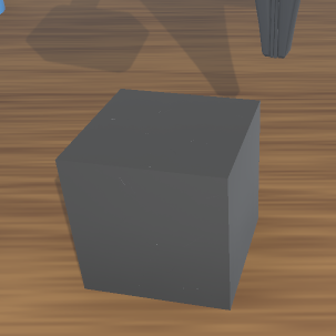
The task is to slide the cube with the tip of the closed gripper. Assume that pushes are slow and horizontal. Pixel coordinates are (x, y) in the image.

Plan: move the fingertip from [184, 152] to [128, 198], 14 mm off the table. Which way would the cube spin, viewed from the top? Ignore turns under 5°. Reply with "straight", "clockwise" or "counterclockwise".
counterclockwise
